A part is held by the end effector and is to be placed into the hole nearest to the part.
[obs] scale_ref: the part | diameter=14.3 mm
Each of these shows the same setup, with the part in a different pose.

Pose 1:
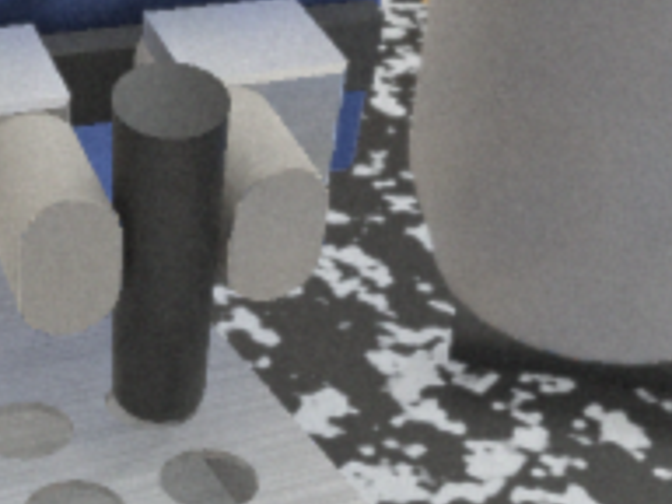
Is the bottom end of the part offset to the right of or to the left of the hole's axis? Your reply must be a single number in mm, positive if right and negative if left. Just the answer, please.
0.9

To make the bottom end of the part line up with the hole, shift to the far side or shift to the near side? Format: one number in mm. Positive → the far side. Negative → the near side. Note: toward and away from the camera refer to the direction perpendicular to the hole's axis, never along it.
2.4

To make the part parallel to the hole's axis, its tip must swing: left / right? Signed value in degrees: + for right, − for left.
0

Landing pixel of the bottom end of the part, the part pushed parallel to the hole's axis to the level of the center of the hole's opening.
(157, 411)

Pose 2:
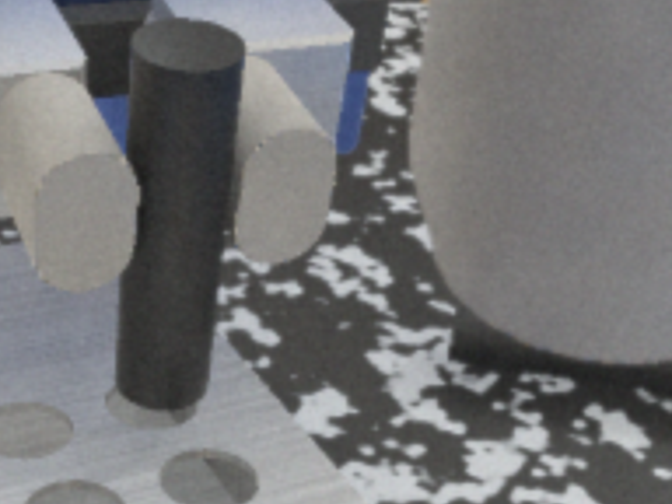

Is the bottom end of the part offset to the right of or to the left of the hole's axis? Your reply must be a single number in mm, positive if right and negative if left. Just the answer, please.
1.3

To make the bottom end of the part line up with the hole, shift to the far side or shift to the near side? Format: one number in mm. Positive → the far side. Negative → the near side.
3.2

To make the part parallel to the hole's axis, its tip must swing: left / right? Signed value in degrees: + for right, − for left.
1

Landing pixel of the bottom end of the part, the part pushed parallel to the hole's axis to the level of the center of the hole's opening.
(160, 414)

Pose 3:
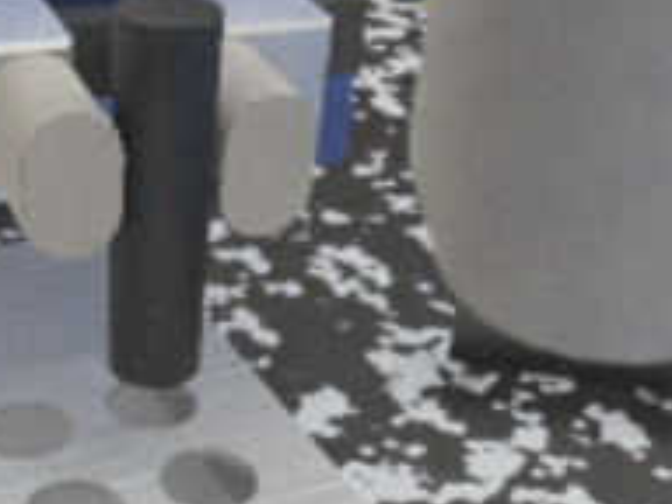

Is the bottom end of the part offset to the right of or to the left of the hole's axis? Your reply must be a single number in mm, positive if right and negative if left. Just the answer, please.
0.0

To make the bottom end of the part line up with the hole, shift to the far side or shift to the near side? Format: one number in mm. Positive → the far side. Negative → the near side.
0.0

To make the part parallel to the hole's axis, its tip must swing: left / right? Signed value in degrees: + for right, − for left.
0

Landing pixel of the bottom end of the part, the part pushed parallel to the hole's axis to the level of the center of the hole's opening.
(151, 401)

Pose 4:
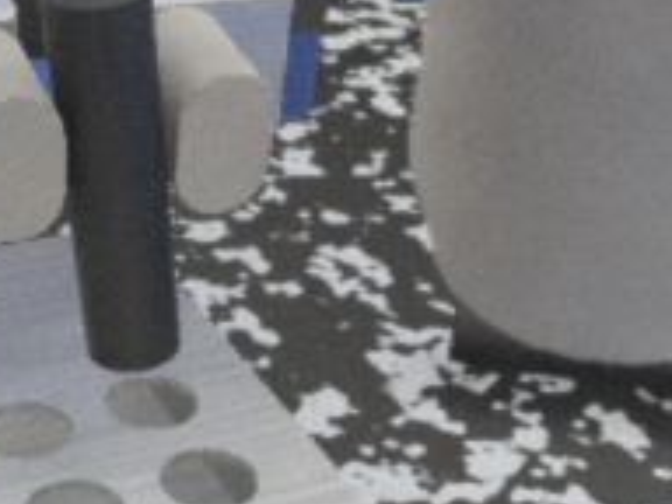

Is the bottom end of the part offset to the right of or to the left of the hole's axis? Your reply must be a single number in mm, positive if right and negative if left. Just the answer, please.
-3.1

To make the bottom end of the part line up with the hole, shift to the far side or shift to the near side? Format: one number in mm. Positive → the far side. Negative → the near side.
0.8

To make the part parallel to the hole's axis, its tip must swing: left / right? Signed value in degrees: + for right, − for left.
-7

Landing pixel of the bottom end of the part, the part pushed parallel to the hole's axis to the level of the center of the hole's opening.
(131, 404)

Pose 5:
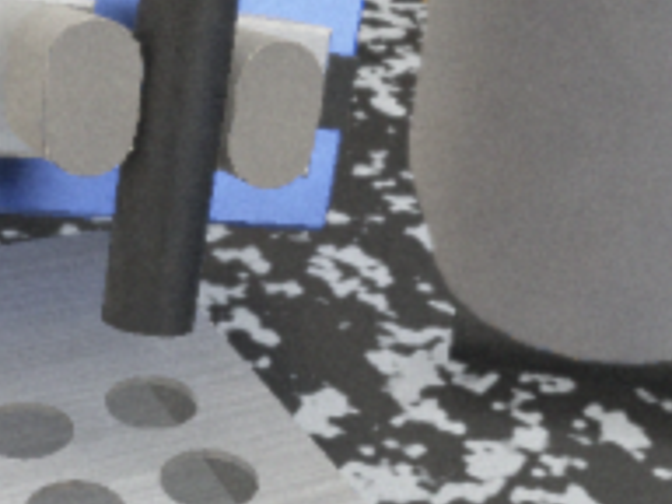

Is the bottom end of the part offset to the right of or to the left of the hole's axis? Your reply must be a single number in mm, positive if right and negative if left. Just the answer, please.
-1.2

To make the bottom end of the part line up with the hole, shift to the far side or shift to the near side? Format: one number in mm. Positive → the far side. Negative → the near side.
-3.0

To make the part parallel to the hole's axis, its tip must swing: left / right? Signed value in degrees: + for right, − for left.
5

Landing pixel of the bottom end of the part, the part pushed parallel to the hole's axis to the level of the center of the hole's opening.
(144, 390)

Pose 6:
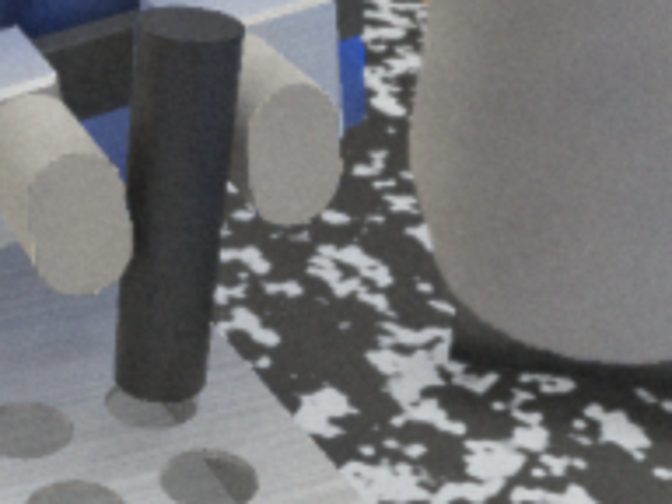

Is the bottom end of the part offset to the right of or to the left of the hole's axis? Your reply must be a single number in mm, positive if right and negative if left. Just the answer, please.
1.0

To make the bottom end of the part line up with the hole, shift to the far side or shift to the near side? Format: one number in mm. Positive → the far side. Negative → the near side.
1.2

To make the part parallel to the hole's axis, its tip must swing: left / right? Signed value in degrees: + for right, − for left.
2

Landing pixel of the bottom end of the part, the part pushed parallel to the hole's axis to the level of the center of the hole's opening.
(158, 406)

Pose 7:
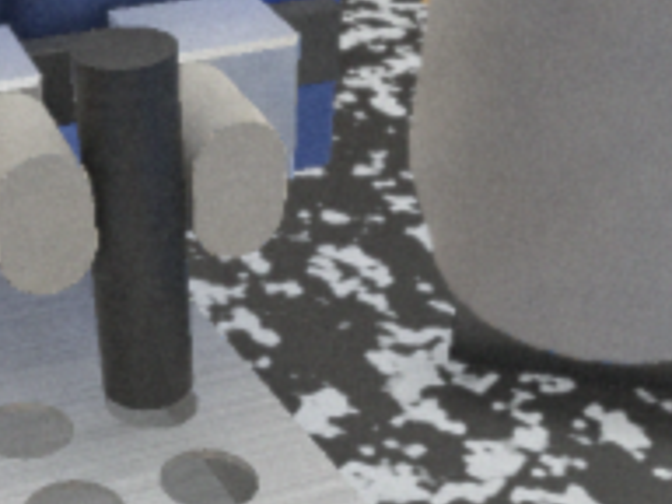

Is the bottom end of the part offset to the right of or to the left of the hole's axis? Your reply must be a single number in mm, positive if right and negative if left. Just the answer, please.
-0.7

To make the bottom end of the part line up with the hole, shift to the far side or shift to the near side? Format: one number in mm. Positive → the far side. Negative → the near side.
-2.0

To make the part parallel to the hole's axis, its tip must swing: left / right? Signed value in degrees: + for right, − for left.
-5

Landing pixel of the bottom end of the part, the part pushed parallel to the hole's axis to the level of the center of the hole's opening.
(147, 394)

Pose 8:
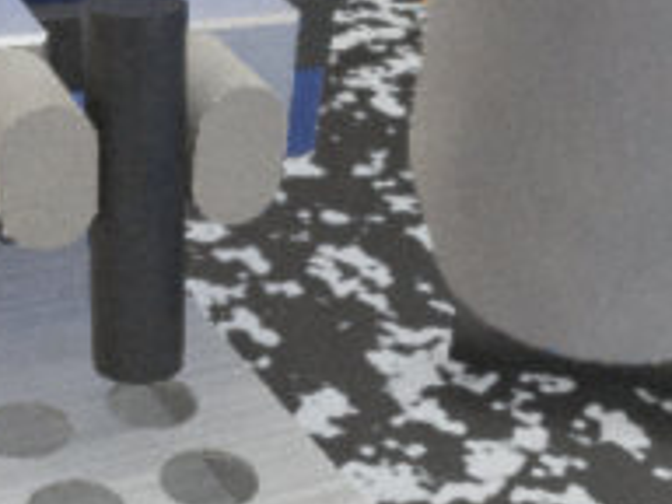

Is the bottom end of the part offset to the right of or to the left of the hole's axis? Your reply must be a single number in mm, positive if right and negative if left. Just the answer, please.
-2.4

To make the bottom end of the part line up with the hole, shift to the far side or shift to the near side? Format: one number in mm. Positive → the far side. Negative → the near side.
-2.2

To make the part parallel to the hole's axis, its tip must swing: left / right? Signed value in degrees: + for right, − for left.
-2

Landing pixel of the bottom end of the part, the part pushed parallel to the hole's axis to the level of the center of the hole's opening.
(137, 393)
